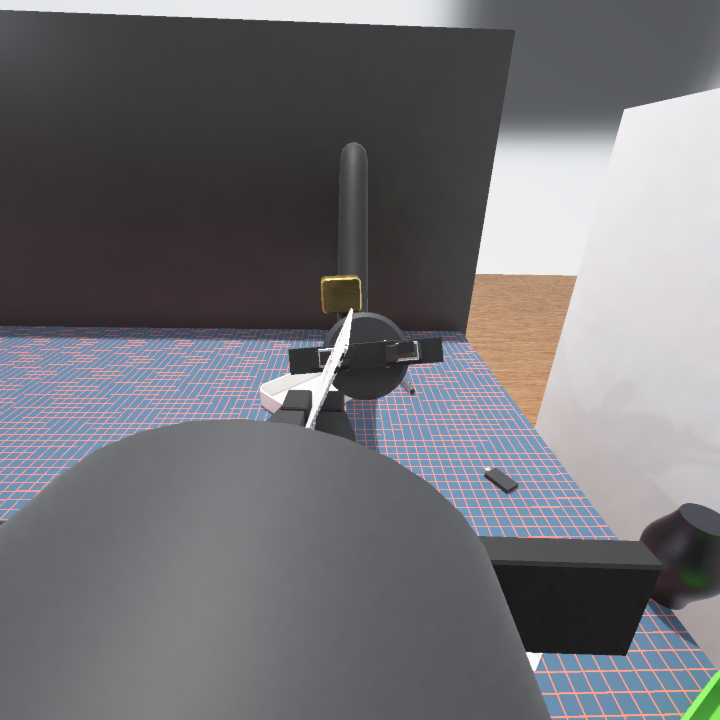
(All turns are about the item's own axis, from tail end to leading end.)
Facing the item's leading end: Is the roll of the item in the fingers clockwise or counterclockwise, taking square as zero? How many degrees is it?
counterclockwise, 23 deg
